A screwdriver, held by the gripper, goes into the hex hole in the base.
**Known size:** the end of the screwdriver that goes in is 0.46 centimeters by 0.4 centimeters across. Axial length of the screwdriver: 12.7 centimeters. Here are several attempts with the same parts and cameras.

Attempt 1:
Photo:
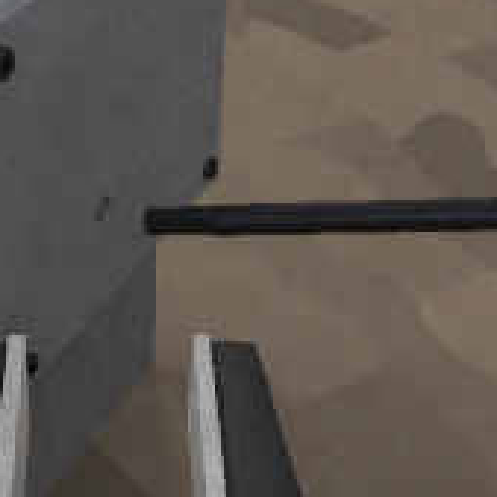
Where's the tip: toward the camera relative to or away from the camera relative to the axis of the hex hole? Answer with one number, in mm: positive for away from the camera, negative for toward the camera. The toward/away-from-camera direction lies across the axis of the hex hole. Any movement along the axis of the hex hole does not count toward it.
+1.4
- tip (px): [146, 221]
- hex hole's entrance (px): [103, 210]
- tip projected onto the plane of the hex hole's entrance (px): [107, 209]
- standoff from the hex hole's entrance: 6.5 mm

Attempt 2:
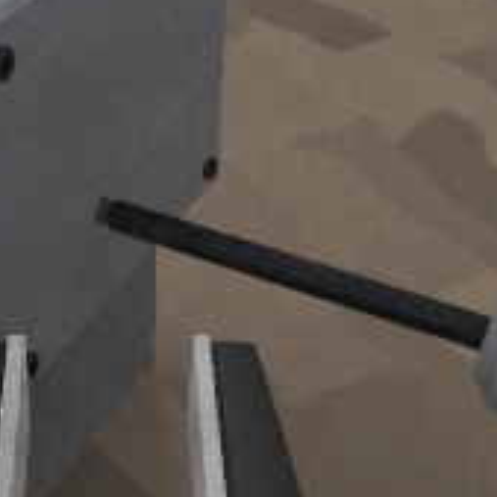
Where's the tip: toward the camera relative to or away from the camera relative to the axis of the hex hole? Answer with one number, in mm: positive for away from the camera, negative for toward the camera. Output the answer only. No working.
0.0
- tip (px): [112, 213]
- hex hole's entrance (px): [103, 210]
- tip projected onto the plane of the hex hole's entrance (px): [103, 210]
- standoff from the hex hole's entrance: 1.5 mm

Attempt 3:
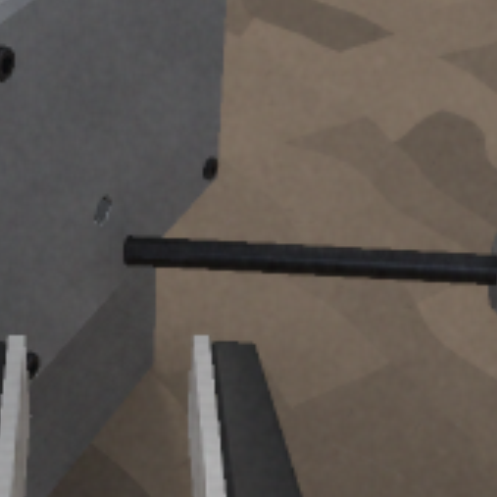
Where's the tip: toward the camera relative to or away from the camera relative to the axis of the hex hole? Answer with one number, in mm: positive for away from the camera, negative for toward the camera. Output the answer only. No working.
+9.7
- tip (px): [124, 250]
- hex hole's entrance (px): [103, 210]
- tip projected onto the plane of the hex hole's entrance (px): [118, 248]
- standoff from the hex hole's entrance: 1.1 mm

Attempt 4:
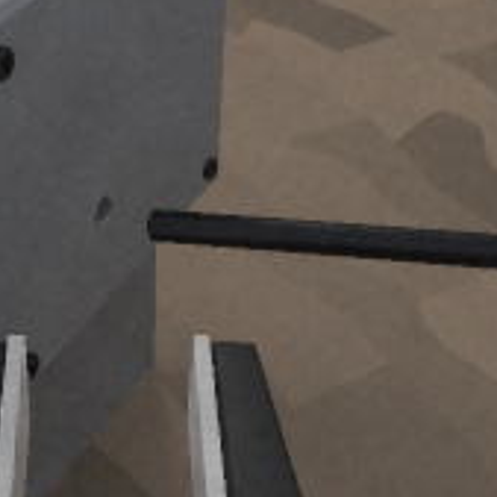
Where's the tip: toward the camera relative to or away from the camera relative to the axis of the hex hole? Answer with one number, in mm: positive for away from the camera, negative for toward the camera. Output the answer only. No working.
-1.5
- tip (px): [151, 225]
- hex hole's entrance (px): [103, 210]
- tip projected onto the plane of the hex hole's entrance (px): [99, 208]
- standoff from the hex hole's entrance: 8.6 mm

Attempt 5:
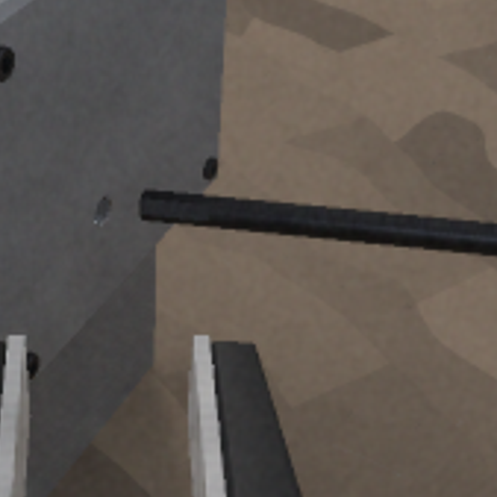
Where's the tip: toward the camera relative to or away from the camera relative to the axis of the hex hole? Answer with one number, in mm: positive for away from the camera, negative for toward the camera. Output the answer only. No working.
+0.6
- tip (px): [141, 204]
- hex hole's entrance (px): [103, 210]
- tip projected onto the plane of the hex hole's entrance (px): [110, 194]
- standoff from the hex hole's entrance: 5.3 mm

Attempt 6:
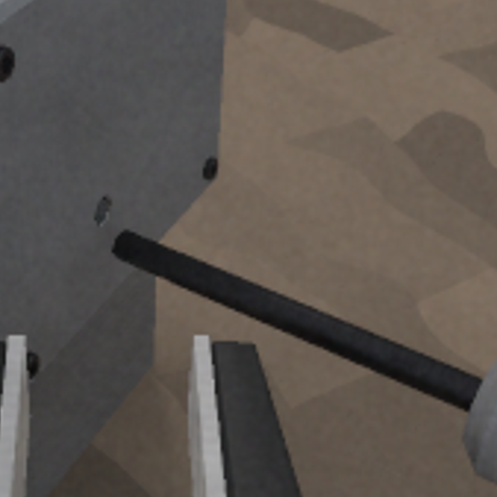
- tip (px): [120, 243]
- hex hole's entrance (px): [103, 210]
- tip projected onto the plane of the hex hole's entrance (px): [95, 235]
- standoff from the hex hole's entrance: 4.1 mm

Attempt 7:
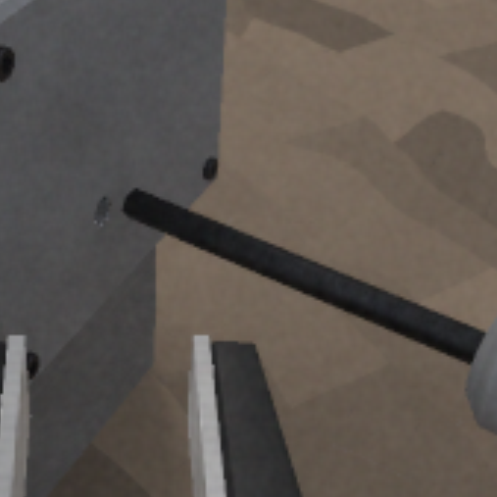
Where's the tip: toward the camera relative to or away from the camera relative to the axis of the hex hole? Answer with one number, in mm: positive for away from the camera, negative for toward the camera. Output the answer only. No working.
+2.8
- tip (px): [130, 202]
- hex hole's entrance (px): [103, 210]
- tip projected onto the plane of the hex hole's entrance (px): [115, 197]
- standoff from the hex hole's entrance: 2.5 mm

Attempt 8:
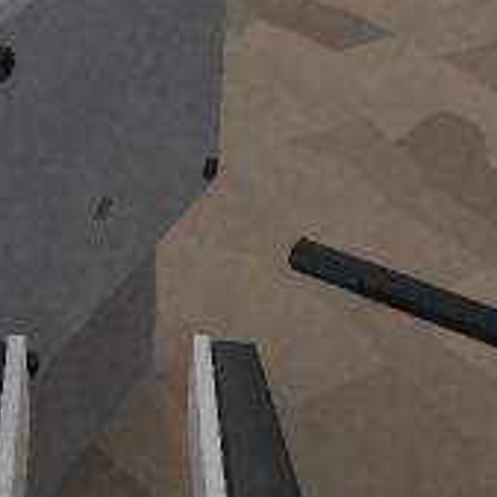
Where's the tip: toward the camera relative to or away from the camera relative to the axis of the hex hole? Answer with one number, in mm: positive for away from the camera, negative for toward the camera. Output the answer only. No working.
-2.6
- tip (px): [295, 252]
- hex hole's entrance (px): [103, 210]
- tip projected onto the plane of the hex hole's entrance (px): [101, 191]
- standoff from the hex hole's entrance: 30.0 mm
